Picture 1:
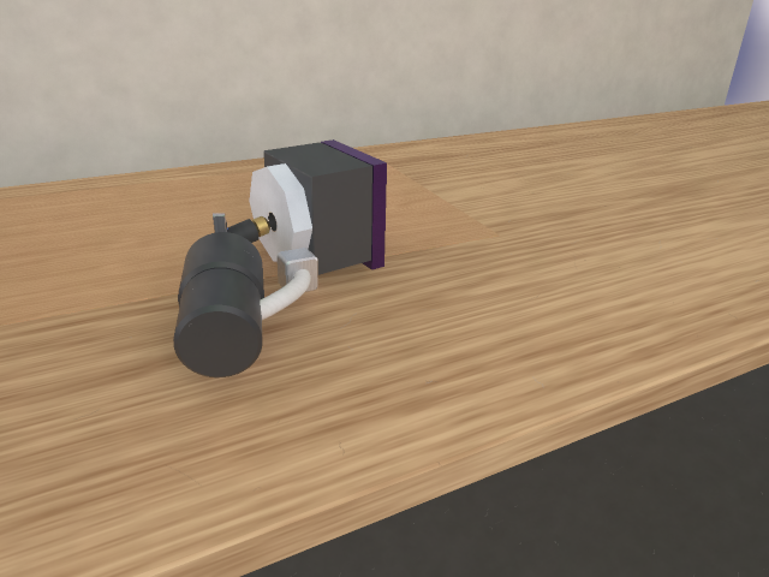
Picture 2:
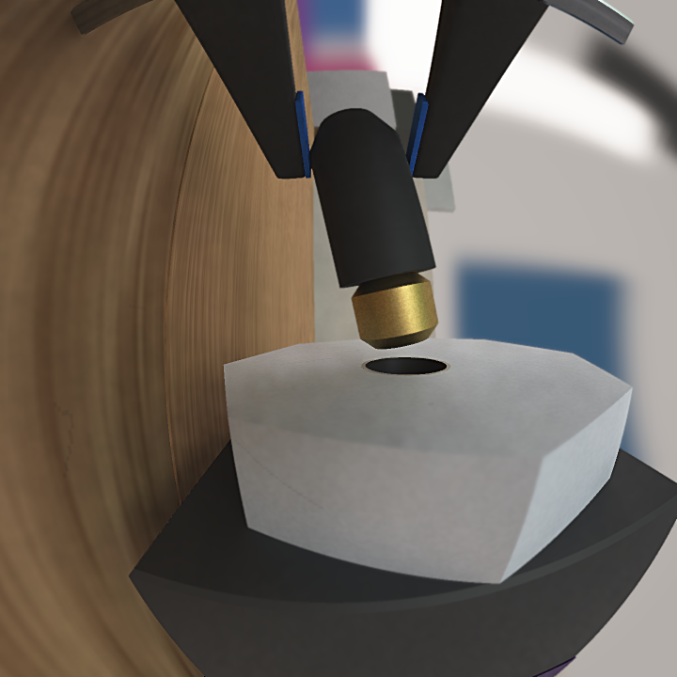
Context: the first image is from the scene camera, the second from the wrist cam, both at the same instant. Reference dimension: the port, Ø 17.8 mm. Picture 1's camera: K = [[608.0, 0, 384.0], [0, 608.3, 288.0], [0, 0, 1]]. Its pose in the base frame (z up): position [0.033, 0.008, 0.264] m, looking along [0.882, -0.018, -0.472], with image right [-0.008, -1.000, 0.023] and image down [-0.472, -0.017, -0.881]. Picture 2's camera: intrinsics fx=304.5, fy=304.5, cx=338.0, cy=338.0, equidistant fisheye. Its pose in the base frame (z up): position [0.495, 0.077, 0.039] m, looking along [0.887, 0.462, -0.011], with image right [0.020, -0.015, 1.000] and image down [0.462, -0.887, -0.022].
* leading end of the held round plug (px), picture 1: [267, 223]
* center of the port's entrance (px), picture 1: [272, 221]
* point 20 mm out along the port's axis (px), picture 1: [252, 226]
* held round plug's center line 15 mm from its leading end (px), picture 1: [252, 229]
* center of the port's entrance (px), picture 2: [406, 365]
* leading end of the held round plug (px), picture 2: [401, 341]
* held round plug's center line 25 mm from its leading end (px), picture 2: [376, 228]
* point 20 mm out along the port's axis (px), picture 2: [405, 271]
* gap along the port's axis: 5.0 mm
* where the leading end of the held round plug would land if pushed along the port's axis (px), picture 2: [401, 364]
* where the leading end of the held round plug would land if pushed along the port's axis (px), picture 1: [272, 222]
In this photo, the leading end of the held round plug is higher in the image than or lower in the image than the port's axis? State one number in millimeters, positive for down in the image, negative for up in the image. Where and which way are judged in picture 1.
+0.6
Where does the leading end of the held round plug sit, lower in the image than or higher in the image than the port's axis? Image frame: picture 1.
lower
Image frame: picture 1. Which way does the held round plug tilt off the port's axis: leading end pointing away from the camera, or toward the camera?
toward
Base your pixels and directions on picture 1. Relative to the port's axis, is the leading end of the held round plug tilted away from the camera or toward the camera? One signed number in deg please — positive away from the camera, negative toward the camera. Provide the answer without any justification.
-5
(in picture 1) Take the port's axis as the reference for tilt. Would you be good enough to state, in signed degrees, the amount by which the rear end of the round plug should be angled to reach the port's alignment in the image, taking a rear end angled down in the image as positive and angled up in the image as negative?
-10°
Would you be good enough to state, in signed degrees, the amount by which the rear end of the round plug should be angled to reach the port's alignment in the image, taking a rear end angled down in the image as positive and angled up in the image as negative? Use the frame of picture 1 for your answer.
-10°
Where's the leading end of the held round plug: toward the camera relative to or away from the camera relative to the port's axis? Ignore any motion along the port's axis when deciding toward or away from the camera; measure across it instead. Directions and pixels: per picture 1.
away
